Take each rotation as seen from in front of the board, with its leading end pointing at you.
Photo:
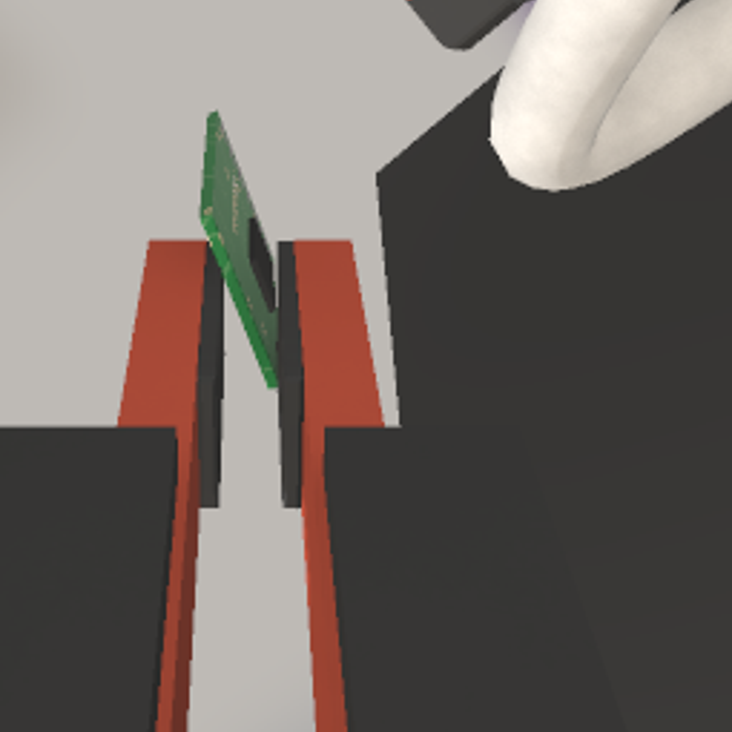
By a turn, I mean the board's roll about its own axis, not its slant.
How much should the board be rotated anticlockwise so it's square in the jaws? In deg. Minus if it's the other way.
19
